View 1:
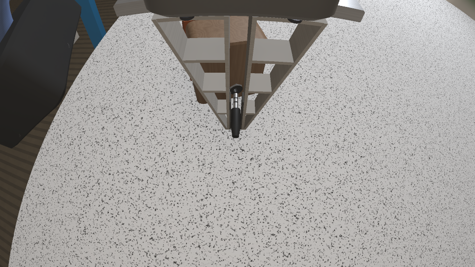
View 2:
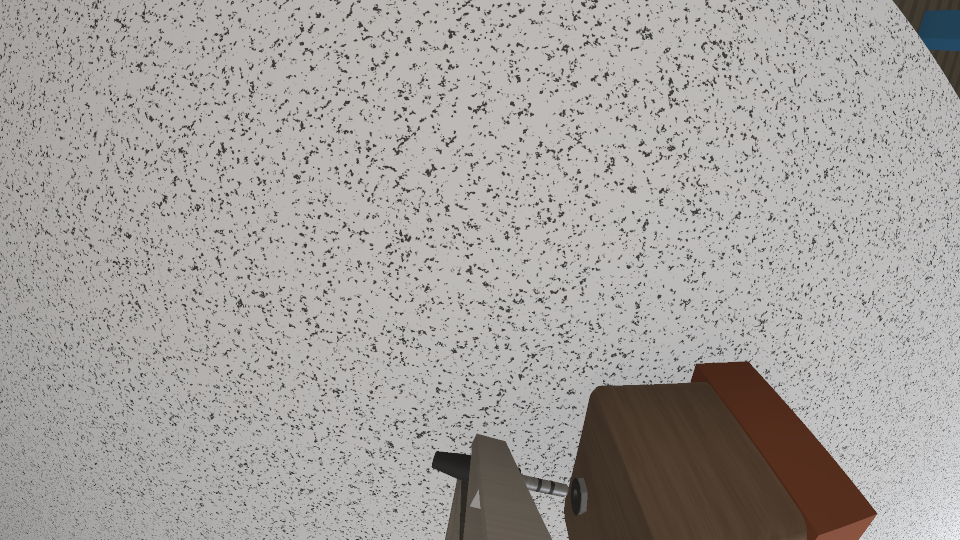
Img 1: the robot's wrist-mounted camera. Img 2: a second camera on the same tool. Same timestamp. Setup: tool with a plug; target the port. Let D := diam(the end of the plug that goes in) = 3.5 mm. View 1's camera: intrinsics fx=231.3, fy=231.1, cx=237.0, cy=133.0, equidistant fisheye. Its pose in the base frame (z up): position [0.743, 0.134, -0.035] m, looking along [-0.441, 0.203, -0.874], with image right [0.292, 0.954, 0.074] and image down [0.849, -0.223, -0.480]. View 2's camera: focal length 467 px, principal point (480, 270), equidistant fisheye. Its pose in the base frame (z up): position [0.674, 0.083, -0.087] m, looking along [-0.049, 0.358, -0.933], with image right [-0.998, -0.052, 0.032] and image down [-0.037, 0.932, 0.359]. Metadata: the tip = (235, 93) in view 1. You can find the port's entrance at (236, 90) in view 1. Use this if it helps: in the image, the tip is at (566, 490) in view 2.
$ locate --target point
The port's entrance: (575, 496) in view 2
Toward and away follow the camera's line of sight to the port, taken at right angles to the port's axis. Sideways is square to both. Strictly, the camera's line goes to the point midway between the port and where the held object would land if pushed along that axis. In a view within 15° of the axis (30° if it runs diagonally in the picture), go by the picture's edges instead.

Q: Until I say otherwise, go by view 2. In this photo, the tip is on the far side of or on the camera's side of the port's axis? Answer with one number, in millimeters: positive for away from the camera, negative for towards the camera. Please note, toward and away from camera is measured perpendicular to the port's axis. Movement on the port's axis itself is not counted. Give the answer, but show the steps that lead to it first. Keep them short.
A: View 2: tip at (566, 490), port at (575, 496)
View 1: tip at (235, 93), port at (236, 90)
Let g be the gap along the axis, d the offset away from view 2's camera, and s the offset downward in view 2
s ≈ -1.6 mm
In view 2 it looks 2.3 mm out along the axis: 0.97 g + 0.25 d = 2.3
In view 1 it looks -1.3 mm across the axis (right is positive): 0.53 d + 0.85 s = -1.3
Solving: g = 2.3 mm, d = 0.1 mm
Answer: 0.1
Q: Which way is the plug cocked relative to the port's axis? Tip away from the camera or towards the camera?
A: Away
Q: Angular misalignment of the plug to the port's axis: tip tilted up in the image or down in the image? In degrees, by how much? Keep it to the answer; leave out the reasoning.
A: Down, 13°
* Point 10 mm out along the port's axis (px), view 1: (240, 100)
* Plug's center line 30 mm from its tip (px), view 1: (235, 130)
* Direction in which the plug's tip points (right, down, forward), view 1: [0.00, -0.90, 0.44]
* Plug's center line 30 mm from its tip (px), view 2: (454, 464)
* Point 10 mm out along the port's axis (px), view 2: (537, 498)
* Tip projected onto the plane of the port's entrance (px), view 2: (575, 490)
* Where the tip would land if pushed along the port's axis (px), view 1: (234, 91)
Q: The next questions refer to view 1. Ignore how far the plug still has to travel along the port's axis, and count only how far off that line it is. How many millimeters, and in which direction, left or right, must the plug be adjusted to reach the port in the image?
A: 1.2 mm, right
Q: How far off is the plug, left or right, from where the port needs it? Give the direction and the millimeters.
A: 1.2 mm left
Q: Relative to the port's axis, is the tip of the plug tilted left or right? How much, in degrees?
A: Right, 17°
